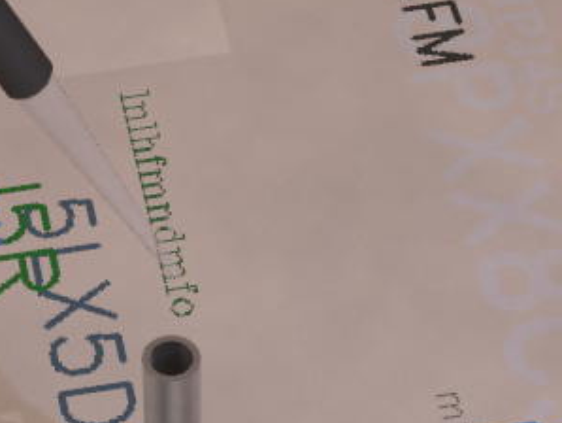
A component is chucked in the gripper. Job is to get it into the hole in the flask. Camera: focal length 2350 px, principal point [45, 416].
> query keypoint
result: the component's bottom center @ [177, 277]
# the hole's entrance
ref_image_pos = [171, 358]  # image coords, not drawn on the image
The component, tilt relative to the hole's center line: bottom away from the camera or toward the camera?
Toward
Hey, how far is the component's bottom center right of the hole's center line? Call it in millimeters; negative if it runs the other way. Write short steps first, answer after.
Bottom at [177, 277], hole at [171, 358]
Gap along the axis ≈ 22.8 mm
Pushed straight in, it lands at [179, 358]
Its miss has a component of 7.9 px right
Scale that way ≈ 5.6 px/mm
Offset = 7.9 / 5.6 = 1.4 mm
Final answer: 1.4
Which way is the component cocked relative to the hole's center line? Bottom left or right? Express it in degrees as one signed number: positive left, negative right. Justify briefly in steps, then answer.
Bottom at [177, 277]
50 mm back along its center line: [30, 80]
If it were straight, that would be at [174, 69]
The difference has a component of 145.3 px left
At about 6.42 px/mm, that's 145.3 / 6.42 = 22.6 mm
Its rear end leans asin(22.6 / 50) = 27° that way, so its bottom points right
Final answer: -27
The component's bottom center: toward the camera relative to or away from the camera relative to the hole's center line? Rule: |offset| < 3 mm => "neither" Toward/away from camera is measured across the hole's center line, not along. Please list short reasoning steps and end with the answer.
Bottom at [177, 277], hole at [171, 358]
Gap along the axis ≈ 22.8 mm
Pushed straight in, it lands at [179, 358]
Its miss has a component of 0.5 px toward the camera
Scale that way ≈ 4.43 px/mm
Offset = 0.5 / 4.43 = 0.1 mm
Final answer: neither
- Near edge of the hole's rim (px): [171, 376]
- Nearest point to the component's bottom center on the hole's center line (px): [169, 276]
